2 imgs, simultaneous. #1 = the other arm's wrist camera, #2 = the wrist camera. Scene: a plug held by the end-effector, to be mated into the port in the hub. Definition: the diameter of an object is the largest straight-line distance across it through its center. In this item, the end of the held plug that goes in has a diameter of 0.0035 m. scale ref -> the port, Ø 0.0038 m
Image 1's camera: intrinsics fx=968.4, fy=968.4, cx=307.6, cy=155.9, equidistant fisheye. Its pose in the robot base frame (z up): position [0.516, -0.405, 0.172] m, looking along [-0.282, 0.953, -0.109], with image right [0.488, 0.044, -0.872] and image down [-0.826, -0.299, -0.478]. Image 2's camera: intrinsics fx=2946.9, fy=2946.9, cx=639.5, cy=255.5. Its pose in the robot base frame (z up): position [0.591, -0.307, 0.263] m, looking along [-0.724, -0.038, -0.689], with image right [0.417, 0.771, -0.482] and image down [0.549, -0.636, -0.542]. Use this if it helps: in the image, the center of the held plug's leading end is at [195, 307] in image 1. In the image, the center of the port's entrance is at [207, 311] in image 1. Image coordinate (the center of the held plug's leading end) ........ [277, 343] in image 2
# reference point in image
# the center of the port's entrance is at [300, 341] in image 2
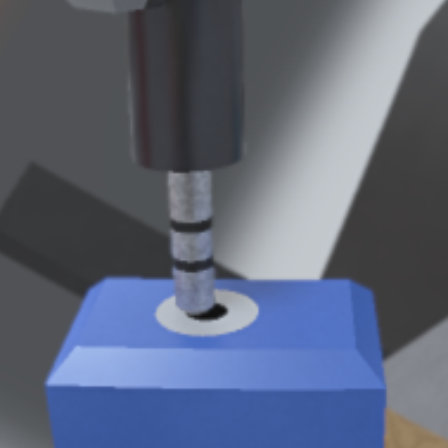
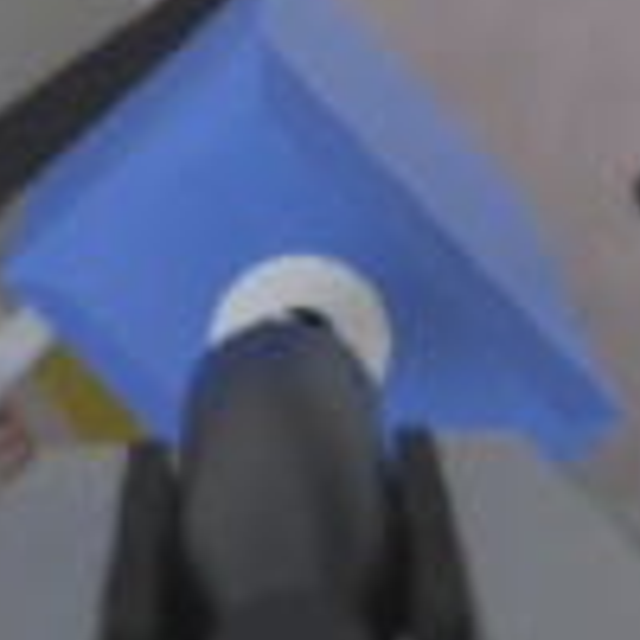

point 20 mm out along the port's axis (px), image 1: [198, 90]
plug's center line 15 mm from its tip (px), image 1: [188, 143]
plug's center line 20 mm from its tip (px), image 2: [282, 451]
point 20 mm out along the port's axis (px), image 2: [308, 449]
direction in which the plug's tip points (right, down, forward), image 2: [-0.13, -0.21, 0.97]
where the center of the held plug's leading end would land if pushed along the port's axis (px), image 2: [277, 339]
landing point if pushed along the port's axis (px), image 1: [196, 315]
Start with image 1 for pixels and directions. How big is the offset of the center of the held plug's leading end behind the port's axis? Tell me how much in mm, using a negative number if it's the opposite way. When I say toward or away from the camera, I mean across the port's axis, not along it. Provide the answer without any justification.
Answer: -0.7
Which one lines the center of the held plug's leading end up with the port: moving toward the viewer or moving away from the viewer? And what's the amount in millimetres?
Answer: 0.7 mm away
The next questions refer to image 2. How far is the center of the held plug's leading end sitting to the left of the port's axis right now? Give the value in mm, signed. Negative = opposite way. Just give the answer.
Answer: 1.2
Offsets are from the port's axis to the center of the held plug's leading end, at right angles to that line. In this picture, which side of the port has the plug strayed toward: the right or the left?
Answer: It has strayed toward the left.
